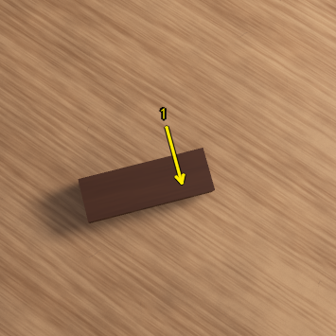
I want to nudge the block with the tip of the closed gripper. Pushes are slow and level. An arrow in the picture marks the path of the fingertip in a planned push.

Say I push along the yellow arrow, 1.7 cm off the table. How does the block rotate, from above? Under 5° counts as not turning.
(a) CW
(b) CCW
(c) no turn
a
